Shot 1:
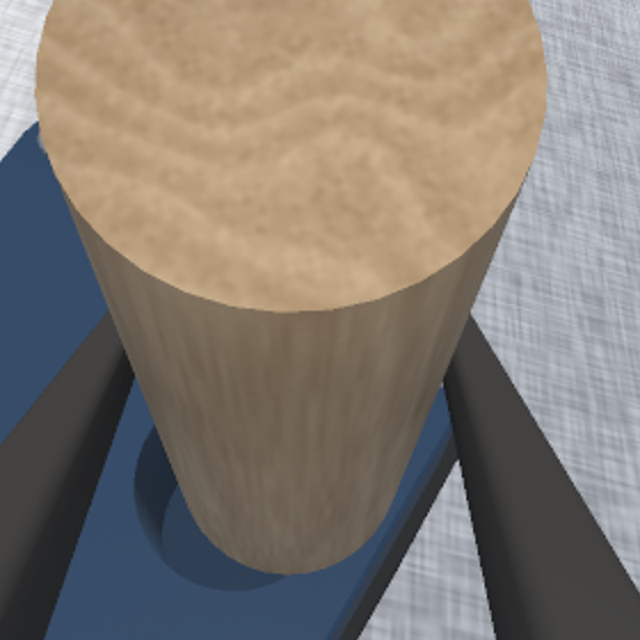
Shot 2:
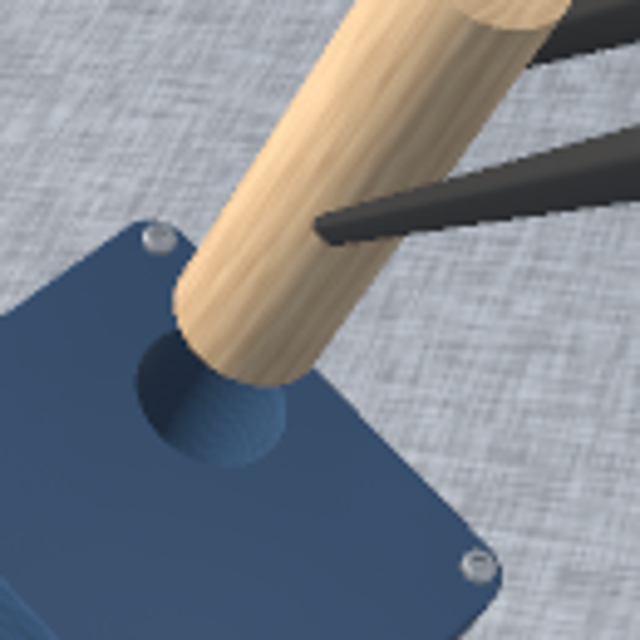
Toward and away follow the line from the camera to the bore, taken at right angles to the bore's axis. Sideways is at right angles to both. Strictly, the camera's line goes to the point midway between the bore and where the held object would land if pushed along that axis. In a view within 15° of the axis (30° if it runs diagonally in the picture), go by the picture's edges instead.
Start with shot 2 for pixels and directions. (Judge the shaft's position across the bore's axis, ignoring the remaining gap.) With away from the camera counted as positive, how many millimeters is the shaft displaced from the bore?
6.7 mm

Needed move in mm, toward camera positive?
6.7 mm
